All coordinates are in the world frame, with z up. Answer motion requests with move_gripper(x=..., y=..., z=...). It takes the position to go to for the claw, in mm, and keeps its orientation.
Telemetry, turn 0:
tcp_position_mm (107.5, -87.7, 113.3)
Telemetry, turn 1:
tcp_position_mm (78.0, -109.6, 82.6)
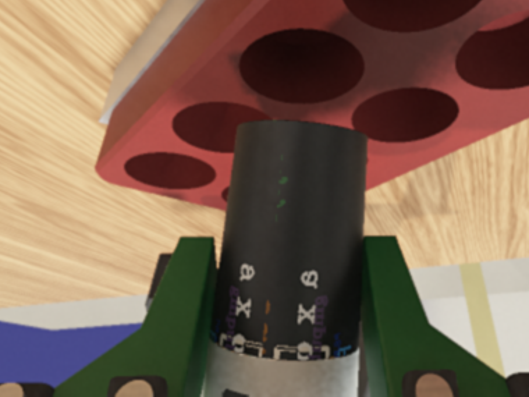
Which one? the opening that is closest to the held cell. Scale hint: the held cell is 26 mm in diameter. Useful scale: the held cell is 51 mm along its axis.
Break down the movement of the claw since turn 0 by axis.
(-29.5, -21.9, -30.7)

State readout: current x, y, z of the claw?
(78.0, -109.6, 82.6)

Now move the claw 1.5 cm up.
move_gripper(x=78.0, y=-109.6, z=97.6)
